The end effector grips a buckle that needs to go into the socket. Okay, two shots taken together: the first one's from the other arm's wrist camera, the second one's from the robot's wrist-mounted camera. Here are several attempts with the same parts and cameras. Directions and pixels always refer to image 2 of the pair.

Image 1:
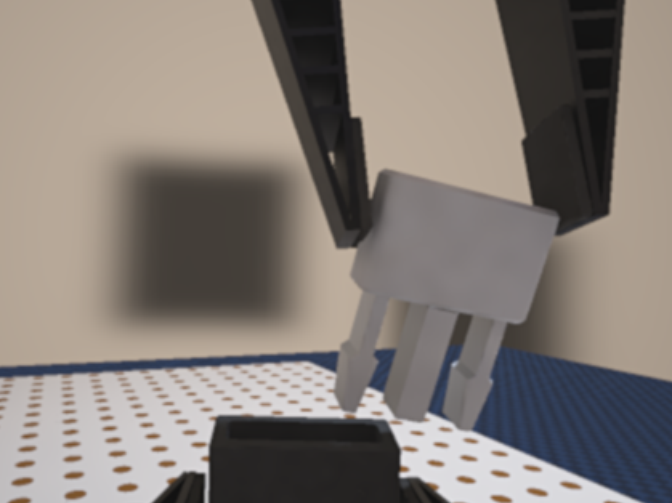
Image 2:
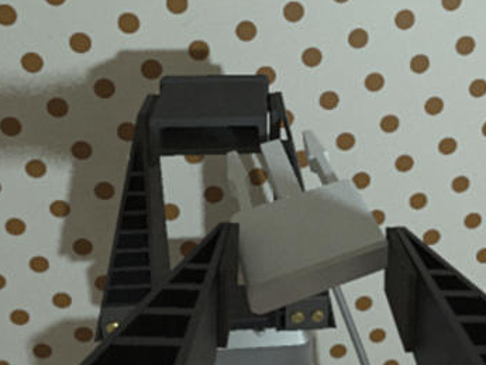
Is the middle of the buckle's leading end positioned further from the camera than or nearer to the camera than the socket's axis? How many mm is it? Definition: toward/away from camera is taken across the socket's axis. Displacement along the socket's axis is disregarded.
0.9 mm further

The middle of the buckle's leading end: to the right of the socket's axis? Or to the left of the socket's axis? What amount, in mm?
20.3 mm right

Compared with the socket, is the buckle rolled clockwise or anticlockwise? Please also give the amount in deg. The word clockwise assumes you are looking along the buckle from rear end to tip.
9° anticlockwise

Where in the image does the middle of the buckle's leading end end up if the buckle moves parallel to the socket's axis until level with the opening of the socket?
[270, 140]

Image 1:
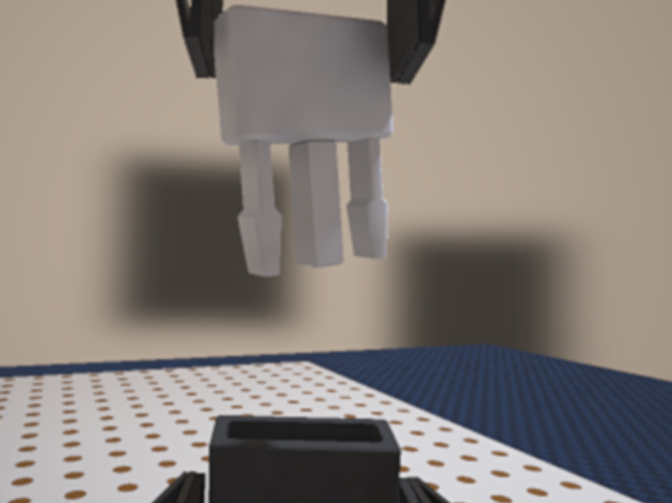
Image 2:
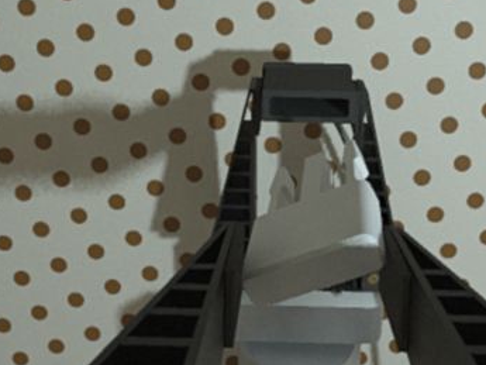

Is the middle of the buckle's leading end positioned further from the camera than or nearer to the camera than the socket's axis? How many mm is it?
3.4 mm further

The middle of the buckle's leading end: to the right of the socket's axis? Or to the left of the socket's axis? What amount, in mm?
1.6 mm right

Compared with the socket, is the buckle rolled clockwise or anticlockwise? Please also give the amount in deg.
28° anticlockwise

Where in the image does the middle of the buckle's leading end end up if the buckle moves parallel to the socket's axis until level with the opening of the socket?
[313, 114]

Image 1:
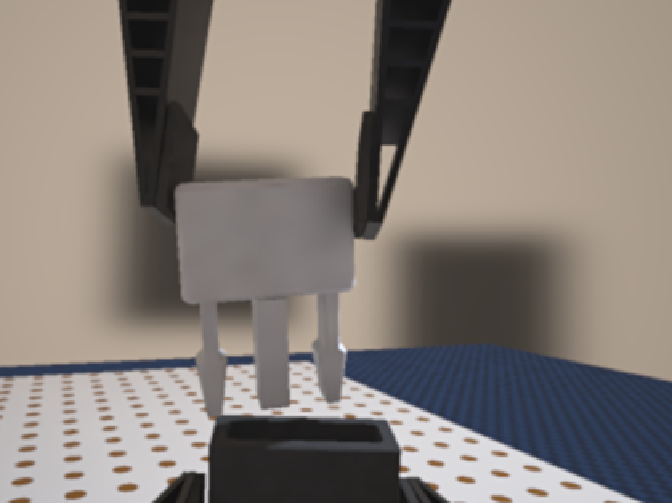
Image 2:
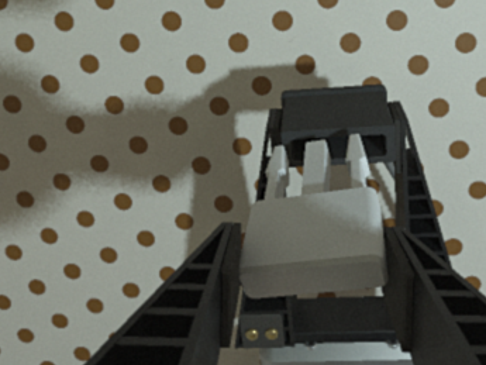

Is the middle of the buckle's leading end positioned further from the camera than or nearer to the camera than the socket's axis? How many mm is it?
3.0 mm nearer

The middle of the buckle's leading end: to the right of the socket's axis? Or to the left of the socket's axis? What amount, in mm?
6.8 mm left

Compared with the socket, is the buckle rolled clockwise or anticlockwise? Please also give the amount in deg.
9° anticlockwise

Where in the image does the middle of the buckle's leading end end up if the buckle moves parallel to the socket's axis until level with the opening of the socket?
[318, 141]

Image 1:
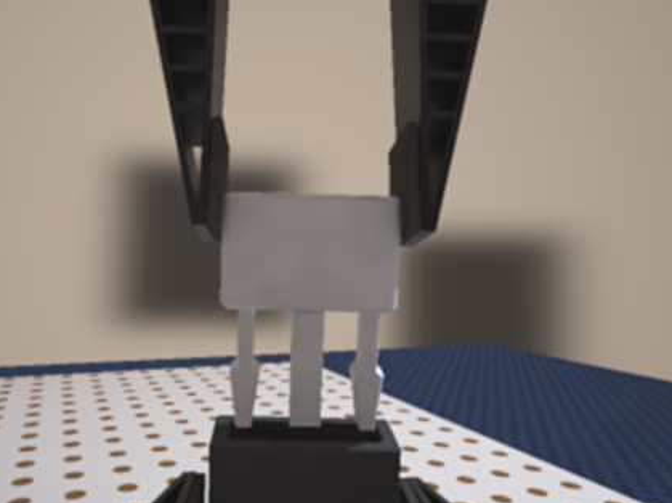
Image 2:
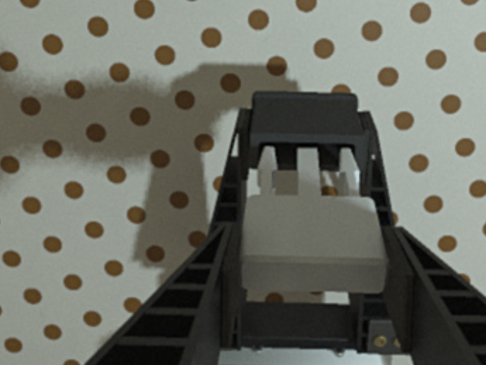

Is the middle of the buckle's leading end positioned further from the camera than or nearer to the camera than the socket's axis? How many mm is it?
0.0 mm

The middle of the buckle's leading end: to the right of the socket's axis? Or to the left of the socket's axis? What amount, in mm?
0.0 mm

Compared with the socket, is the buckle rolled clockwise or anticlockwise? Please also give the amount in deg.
0°

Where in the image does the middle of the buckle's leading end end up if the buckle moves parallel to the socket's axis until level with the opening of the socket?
[306, 153]

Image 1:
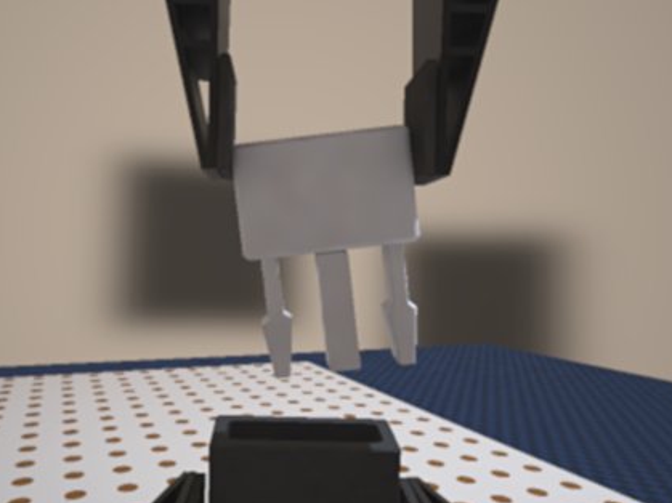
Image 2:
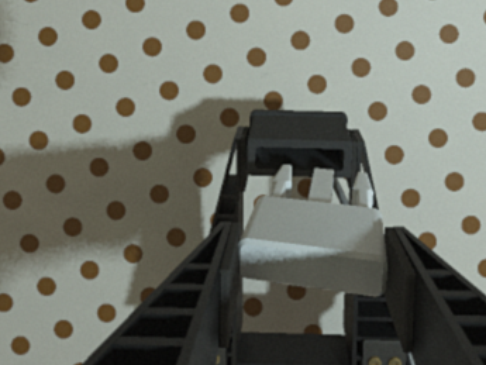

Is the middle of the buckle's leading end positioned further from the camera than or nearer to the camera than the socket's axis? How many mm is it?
1.4 mm further

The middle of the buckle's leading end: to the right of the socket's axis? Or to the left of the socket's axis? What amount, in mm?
7.8 mm right

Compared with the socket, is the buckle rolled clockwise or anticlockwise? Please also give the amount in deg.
1° clockwise

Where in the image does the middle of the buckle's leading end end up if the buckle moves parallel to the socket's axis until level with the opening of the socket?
[320, 160]

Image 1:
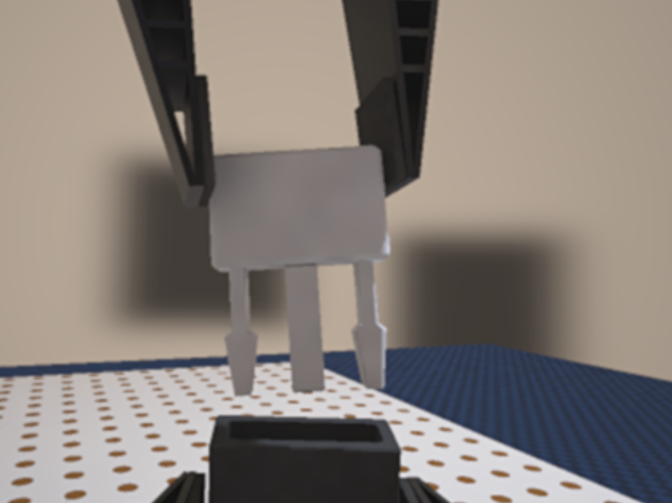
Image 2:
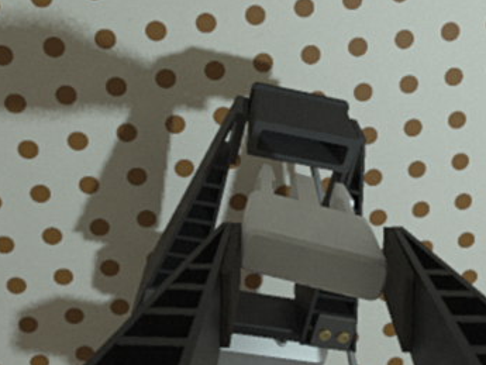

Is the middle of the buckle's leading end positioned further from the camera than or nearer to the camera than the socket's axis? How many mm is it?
6.5 mm further

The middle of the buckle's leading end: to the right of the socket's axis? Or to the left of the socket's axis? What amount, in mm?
2.5 mm left

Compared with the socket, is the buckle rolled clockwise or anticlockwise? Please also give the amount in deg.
2° clockwise

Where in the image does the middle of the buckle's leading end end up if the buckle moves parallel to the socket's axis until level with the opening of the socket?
[298, 164]
